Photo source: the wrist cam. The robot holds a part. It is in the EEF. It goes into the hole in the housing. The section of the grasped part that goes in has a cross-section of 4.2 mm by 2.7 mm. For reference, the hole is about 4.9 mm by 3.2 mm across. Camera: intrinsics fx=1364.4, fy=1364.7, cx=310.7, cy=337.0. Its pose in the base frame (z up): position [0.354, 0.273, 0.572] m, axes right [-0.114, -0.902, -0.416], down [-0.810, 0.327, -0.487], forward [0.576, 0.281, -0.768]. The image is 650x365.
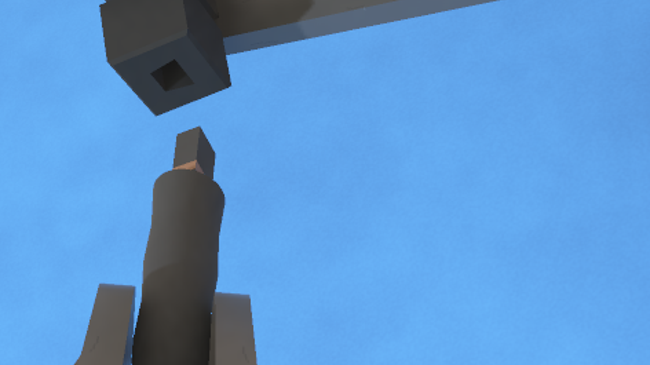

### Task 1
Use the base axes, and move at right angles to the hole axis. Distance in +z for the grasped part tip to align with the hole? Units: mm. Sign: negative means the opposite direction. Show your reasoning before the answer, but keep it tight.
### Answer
Move right ≈ -1.4 mm, along [0.06, -0.92, -0.38]
Move away from the camera ≈ 3.0 mm, along [0.14, 0.38, -0.91]
z: -1.4 × -0.38 + 3.0 × -0.91 = -2.2 mm
Answer: -2.2
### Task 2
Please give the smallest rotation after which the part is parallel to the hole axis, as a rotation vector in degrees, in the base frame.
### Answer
[-1, -11, 8]
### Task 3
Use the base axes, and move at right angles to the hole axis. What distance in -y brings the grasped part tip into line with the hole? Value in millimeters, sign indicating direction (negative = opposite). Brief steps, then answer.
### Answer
Move right ≈ -1.4 mm, along [0.06, -0.92, -0.38]
Move away from the camera ≈ 3.0 mm, along [0.14, 0.38, -0.91]
y: -1.4 × -0.92 + 3.0 × 0.38 = 2.4 mm
Answer: -2.4
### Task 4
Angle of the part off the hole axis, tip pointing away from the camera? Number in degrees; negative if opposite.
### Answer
+7
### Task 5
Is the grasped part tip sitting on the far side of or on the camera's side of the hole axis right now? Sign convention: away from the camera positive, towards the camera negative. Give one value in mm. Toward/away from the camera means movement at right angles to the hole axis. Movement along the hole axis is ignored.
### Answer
-3.0
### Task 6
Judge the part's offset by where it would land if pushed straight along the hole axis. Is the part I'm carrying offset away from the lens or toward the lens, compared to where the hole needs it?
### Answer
It's offset toward the lens.
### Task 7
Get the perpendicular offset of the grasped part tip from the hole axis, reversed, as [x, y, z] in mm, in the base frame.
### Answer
[0.3, 2.4, -2.2]
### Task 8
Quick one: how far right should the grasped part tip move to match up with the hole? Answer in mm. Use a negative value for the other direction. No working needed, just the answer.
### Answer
-1.4
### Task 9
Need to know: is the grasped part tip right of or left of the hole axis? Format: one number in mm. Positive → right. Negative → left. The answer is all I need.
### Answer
+1.4
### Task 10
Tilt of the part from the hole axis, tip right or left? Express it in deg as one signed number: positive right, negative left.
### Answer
+12
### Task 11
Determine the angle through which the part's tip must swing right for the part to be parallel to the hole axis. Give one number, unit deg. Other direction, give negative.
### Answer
-12
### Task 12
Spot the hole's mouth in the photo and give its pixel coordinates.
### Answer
(171, 77)
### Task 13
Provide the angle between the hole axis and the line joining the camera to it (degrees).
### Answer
51°
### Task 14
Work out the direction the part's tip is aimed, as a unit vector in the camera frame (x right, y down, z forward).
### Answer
[0.04, -0.83, 0.56]
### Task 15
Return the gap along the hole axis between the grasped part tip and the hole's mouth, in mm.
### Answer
10.8 mm
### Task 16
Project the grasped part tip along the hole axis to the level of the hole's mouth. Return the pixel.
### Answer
(181, 57)
